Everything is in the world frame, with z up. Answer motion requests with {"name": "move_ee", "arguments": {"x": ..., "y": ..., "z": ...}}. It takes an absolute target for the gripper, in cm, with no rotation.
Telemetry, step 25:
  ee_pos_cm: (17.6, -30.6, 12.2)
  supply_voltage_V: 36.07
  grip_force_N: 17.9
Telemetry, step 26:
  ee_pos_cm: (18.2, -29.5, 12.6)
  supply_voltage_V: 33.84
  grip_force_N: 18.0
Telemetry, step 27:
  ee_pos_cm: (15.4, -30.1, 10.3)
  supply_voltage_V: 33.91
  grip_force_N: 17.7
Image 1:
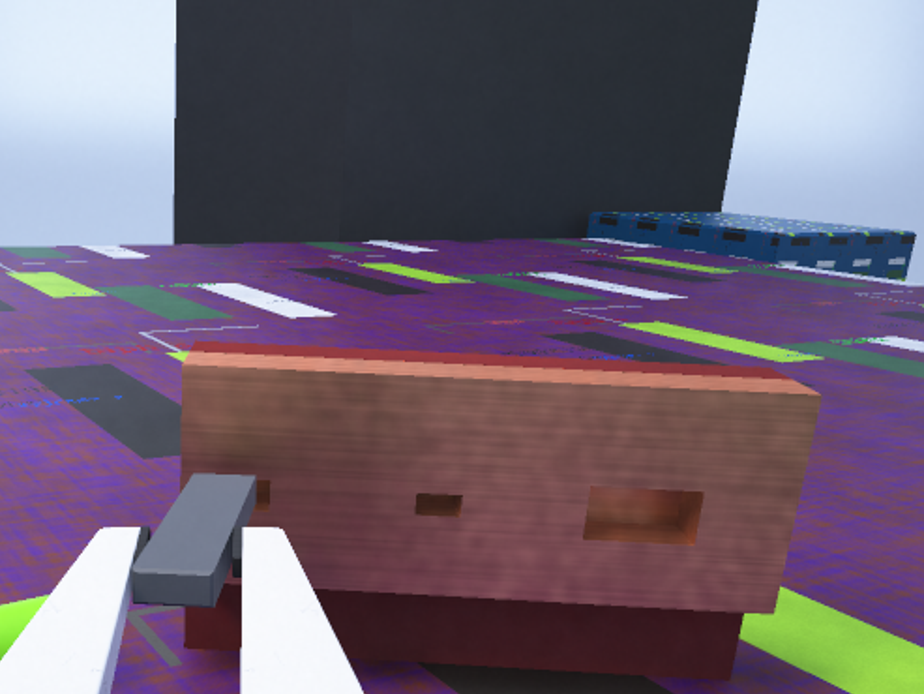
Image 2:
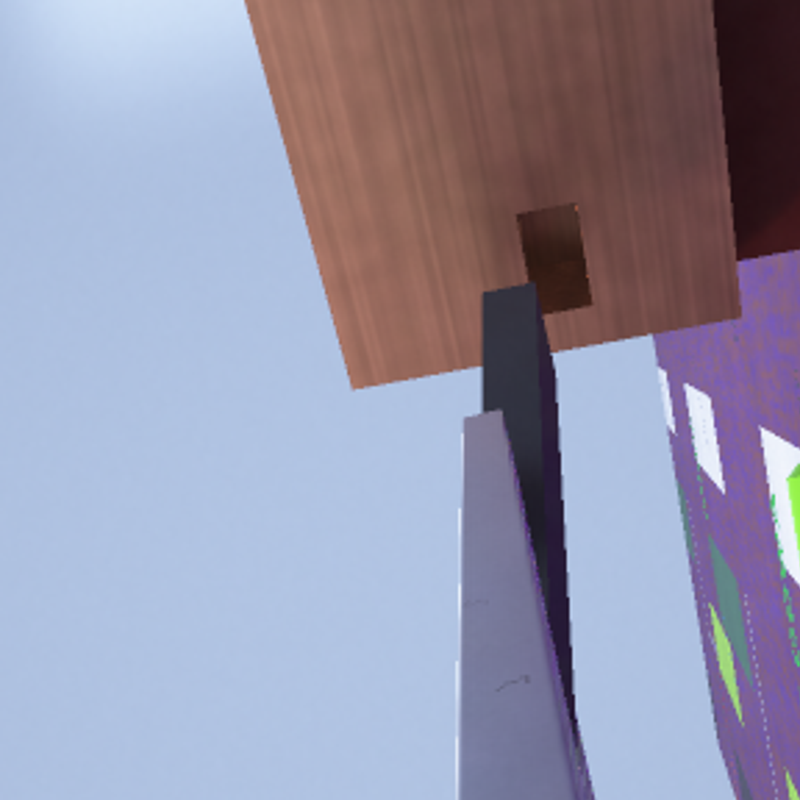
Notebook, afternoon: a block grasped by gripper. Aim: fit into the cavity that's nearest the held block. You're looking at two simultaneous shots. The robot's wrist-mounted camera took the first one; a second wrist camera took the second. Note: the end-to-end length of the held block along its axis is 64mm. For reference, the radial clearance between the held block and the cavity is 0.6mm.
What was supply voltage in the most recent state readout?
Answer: 33.91 V
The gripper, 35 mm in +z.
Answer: {"name": "move_ee", "arguments": {"x": 15.4, "y": -30.1, "z": 13.8}}
